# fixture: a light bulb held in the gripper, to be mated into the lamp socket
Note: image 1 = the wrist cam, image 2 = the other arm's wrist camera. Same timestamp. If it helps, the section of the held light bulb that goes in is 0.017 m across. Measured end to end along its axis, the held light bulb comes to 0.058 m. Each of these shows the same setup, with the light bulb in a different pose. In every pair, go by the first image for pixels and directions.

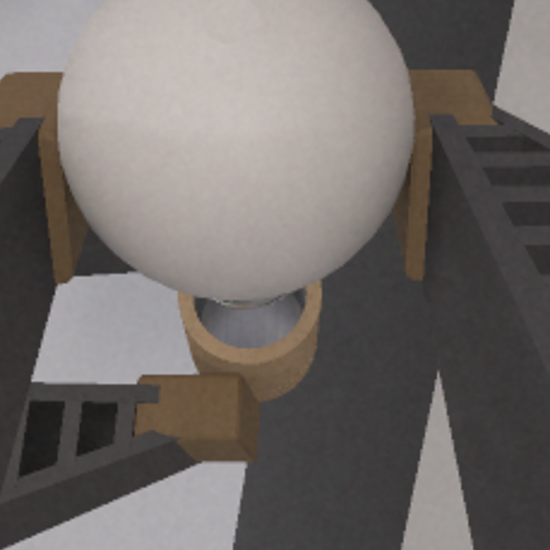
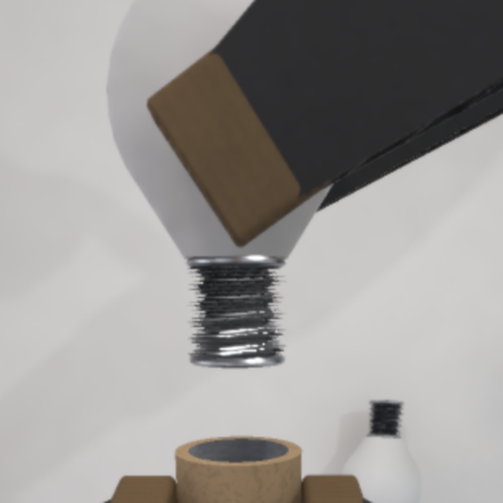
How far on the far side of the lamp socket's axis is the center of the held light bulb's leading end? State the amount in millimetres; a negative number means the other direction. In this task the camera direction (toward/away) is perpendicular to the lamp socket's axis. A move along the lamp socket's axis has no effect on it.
0.0
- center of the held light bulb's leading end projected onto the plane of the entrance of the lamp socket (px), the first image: (249, 292)

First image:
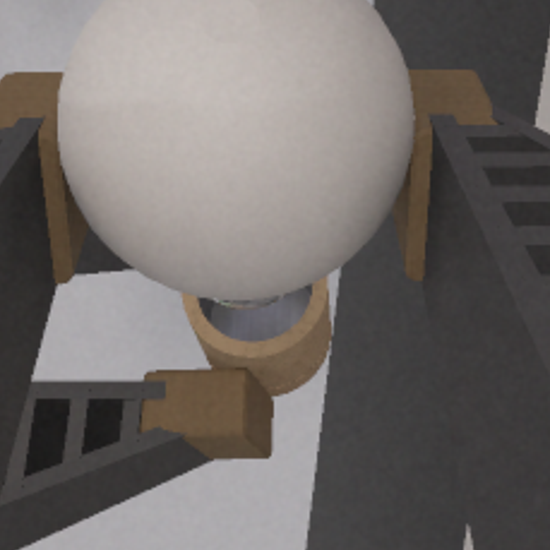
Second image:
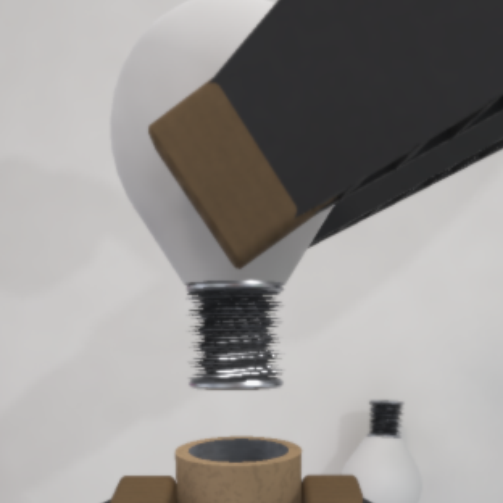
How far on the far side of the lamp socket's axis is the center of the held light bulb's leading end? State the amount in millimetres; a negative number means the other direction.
0.2
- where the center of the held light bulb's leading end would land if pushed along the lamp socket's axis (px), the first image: (254, 282)

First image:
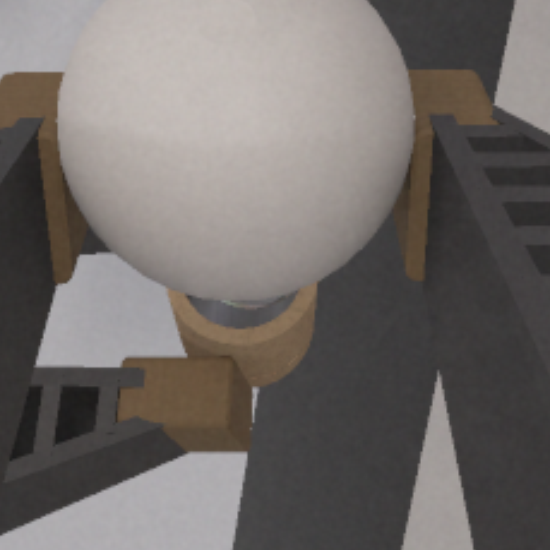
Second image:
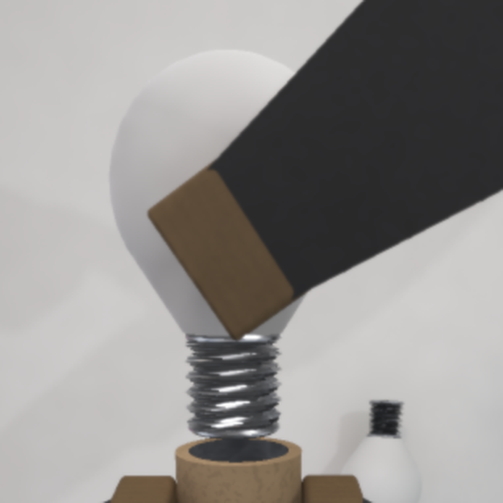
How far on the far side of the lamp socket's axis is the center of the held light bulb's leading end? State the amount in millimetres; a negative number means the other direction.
0.6
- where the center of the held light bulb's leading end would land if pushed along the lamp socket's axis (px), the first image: (252, 263)
